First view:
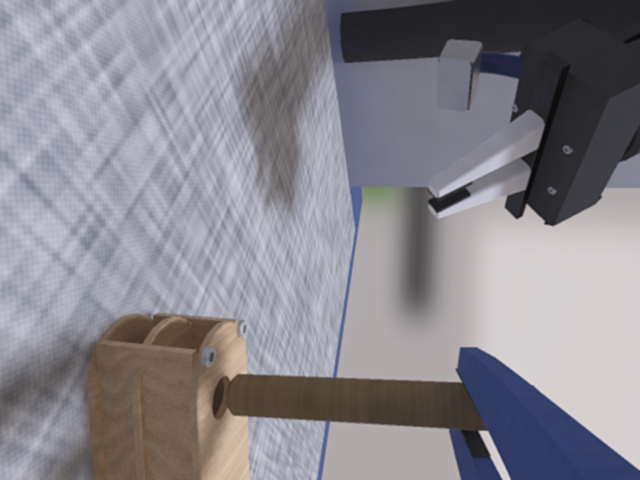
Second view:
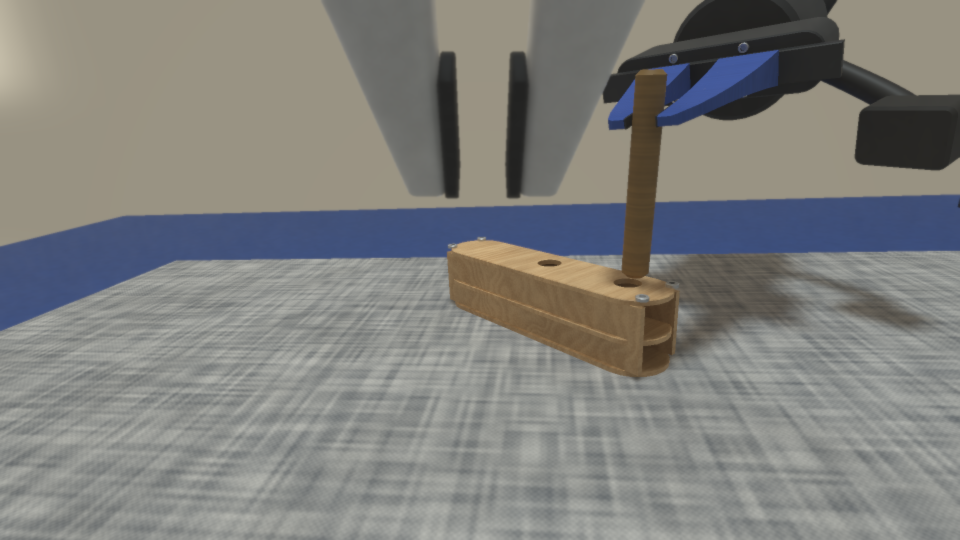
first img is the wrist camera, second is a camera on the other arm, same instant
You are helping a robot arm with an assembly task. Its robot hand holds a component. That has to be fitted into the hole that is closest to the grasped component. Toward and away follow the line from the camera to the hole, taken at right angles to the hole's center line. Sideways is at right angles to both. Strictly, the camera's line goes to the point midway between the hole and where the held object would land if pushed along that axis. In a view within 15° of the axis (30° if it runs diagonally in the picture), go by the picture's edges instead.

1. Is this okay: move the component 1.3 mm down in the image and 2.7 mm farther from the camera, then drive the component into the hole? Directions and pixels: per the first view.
Not yet. Swing the component's back end 4° down in the image, pivoting on its leading end. Then make that move, and push it straight in.
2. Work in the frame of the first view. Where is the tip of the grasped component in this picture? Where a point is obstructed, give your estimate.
(231,394)
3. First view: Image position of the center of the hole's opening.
(222,397)
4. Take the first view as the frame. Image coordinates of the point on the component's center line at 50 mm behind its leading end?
(392,402)
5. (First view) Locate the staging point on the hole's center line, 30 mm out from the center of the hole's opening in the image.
(312,409)
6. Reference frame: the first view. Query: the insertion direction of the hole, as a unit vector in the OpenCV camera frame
[-0.97, -0.04, 0.22]
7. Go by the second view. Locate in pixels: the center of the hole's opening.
(627,282)
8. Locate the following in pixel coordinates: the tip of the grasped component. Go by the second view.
(634,275)
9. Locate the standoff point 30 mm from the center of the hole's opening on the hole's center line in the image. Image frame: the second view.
(630,220)
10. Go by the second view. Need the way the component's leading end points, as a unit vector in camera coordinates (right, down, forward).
[0.03, 0.93, 0.37]
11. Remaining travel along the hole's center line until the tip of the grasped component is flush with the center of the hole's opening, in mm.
4.0 mm
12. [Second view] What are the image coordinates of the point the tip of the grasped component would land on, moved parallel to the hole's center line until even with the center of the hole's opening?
(634,283)
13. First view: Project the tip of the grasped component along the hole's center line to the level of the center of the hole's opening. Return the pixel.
(219,392)
